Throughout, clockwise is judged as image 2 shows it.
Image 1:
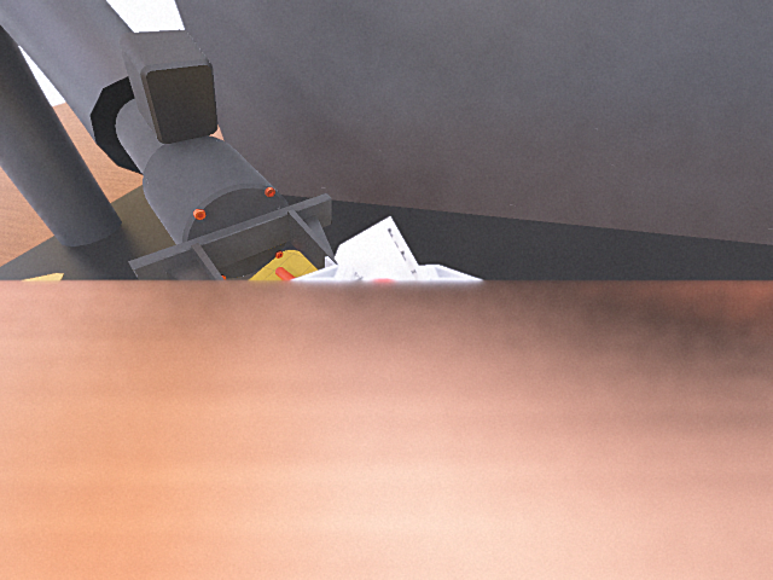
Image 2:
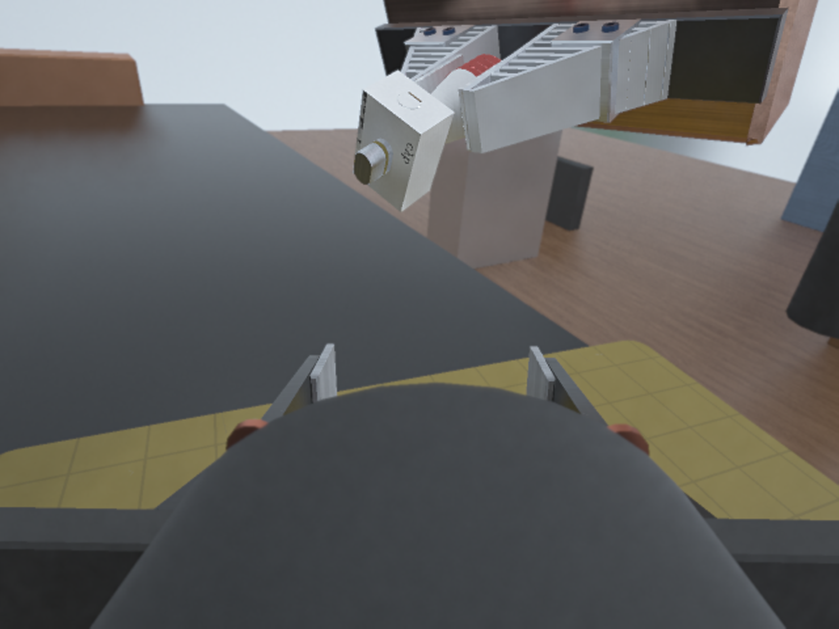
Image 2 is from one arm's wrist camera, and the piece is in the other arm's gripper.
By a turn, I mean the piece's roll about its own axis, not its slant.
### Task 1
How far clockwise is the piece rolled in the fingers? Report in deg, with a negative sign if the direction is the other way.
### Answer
+30
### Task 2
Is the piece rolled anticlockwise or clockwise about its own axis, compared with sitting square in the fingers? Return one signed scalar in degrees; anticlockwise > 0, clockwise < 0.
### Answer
-30
